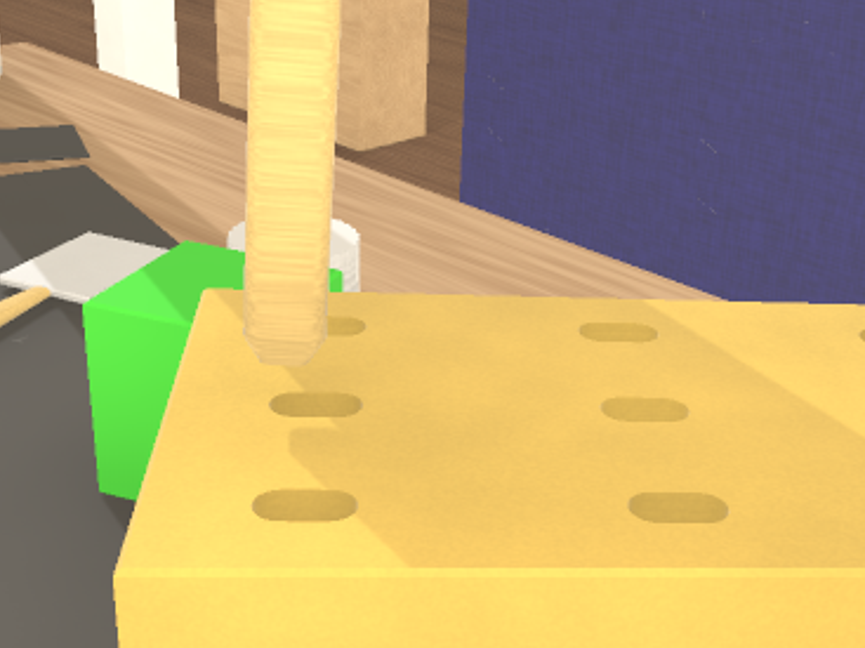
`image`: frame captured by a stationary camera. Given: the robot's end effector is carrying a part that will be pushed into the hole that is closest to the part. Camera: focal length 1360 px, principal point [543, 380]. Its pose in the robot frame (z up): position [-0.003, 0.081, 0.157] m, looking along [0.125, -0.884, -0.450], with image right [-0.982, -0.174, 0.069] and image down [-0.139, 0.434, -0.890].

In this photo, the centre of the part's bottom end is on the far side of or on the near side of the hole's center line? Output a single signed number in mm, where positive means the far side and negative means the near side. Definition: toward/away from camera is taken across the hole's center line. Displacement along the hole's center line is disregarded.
-0.3
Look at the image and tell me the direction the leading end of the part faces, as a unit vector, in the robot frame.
[0.03, 0.04, -1.00]
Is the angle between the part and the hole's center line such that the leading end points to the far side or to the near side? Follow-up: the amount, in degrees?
1.6 degrees to the near side
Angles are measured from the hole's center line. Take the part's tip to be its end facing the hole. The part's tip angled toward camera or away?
toward
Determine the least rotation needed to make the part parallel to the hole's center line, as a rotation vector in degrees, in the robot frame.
[-2, 2, 0]
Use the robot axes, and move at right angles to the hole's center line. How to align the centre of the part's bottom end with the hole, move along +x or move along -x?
-x
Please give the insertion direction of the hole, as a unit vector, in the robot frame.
[0.00, 0.00, -1.00]
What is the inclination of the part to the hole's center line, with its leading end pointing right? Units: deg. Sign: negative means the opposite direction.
-2.6
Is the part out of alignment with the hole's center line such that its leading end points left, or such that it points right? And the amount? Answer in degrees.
2.6 degrees left
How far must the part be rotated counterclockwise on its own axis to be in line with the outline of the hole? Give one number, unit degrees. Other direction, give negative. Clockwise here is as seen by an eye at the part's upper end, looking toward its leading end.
-0.3
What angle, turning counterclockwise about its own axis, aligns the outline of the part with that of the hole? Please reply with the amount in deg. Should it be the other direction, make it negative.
-0.3
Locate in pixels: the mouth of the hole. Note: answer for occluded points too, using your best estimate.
[316, 404]
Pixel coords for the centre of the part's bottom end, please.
[283, 360]
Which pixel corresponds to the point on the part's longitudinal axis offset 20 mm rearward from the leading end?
[288, 232]
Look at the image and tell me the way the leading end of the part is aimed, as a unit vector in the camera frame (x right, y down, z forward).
[-0.11, 0.90, 0.42]
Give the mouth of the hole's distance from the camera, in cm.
20.8 cm
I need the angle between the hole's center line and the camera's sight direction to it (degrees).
61.9
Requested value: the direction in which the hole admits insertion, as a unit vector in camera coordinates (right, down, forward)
[-0.07, 0.89, 0.45]
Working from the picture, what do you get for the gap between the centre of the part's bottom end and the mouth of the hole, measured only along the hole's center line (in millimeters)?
7.6
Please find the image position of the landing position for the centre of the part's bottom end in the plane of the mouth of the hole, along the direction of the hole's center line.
[284, 406]
